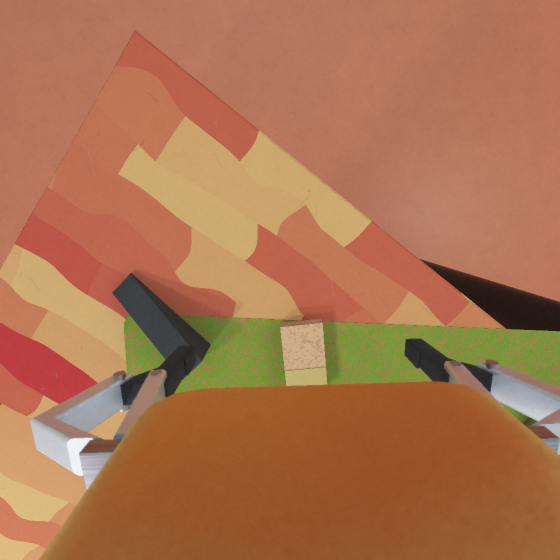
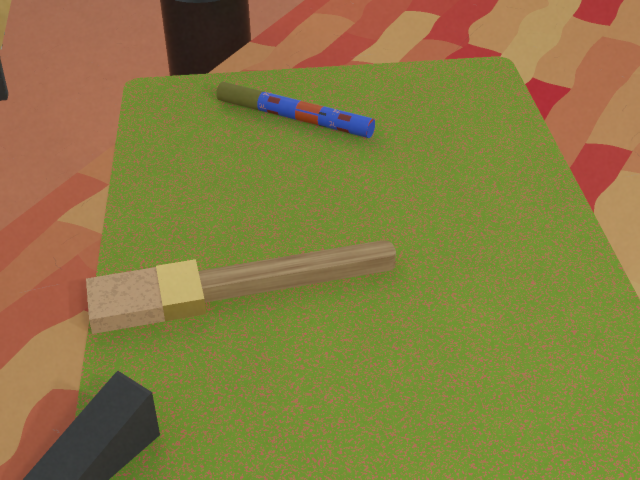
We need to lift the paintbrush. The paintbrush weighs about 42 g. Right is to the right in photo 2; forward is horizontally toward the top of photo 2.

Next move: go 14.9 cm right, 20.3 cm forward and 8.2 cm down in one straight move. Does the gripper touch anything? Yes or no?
No
